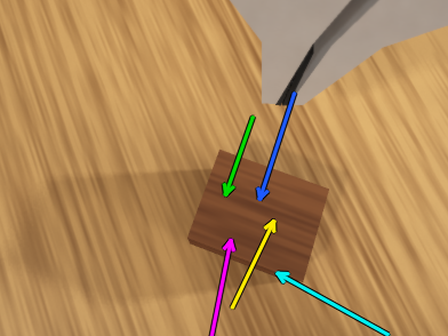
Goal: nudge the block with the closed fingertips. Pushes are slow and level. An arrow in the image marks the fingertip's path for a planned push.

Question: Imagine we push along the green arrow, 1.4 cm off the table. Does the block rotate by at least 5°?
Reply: Yes.
